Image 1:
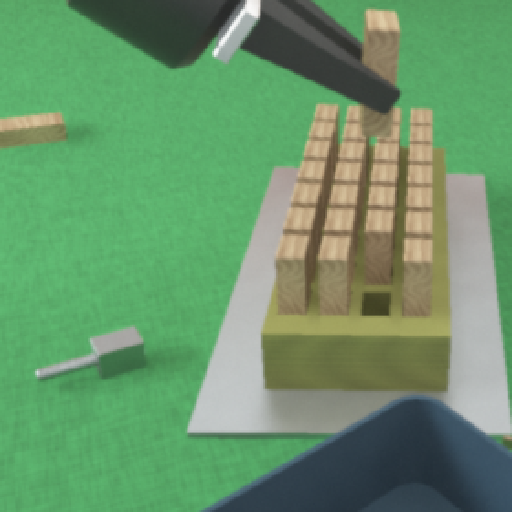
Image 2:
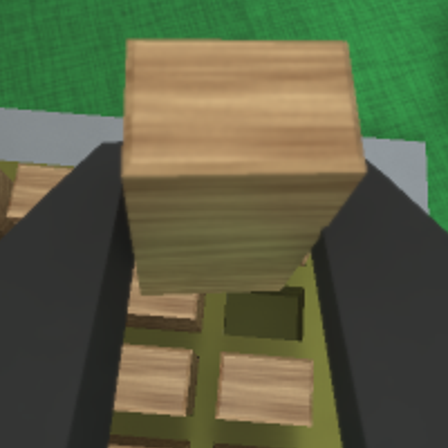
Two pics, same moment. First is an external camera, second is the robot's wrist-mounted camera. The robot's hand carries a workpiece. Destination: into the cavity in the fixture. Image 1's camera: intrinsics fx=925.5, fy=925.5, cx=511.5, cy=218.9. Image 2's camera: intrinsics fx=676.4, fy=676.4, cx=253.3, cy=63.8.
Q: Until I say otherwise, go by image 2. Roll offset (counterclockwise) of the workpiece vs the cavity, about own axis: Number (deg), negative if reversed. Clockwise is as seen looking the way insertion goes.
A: 7

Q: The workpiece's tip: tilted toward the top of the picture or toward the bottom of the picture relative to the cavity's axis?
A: Down

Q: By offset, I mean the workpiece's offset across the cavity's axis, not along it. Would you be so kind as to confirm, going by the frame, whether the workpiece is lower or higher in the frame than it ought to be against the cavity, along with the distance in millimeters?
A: Lower, 1 mm

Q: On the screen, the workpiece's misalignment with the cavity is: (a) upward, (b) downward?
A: (b) downward

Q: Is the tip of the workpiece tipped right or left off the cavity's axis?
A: Left

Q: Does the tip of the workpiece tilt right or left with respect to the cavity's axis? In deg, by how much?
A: Left, 4°

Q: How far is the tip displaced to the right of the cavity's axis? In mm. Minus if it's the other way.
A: -13

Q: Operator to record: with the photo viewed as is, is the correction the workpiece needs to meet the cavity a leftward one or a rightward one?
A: Rightward

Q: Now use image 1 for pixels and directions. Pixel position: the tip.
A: (374, 127)

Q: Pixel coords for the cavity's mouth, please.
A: (376, 303)

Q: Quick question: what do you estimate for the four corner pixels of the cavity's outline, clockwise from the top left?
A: (363, 291), (391, 291), (390, 316), (360, 316)

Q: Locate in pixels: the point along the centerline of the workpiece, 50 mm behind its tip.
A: (382, 24)

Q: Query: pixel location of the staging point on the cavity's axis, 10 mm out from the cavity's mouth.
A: (376, 286)

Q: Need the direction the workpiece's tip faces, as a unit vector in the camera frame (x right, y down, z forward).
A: [-0.14, 0.83, 0.54]

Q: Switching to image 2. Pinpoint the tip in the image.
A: (210, 249)

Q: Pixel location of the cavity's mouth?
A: (264, 310)

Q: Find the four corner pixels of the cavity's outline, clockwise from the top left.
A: (227, 281), (304, 287), (302, 341), (222, 334)

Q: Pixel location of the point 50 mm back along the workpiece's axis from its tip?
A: (241, 111)

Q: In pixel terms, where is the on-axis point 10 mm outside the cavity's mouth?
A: (266, 306)

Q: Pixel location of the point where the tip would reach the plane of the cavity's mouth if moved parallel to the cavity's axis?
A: (217, 315)

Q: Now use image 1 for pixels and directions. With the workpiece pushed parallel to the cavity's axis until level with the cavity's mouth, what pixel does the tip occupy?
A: (373, 289)

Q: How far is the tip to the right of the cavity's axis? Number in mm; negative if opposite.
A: -2

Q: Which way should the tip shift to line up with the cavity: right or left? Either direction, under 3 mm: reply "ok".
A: ok

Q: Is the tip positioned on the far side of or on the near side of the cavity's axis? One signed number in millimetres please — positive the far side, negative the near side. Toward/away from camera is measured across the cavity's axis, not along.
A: 13

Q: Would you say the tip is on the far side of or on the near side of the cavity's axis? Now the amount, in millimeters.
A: Far side, 13 mm
